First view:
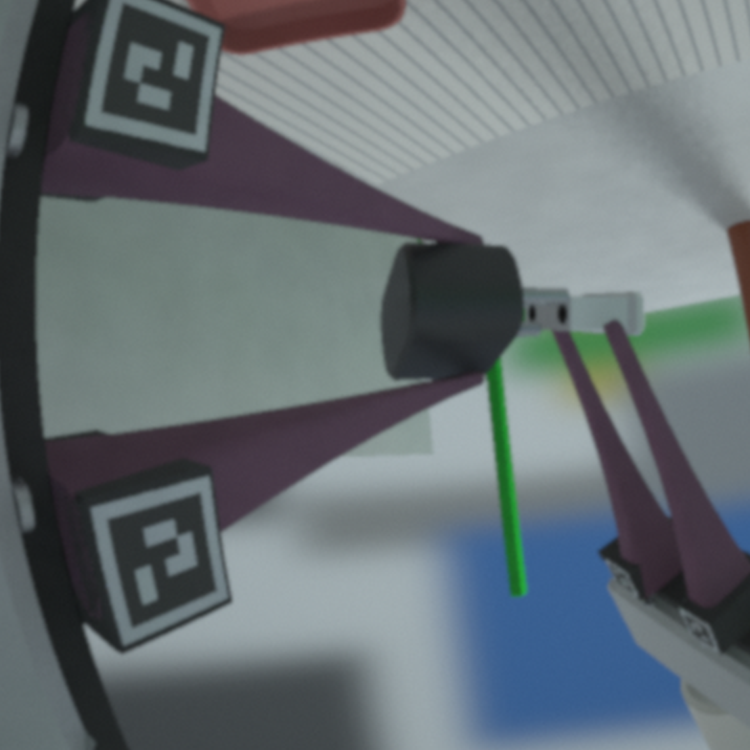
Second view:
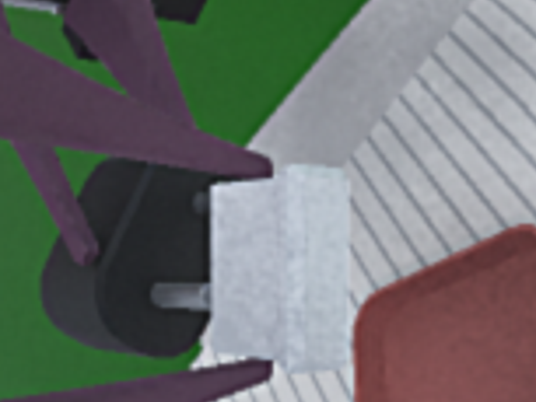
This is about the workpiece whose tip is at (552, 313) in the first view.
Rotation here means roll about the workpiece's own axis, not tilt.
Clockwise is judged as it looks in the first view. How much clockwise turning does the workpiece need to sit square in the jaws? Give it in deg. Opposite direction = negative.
28
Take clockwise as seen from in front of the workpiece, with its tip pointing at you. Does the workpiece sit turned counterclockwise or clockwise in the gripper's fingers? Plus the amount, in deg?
28° clockwise
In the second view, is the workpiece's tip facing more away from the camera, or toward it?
Toward
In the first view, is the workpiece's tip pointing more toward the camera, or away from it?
Away
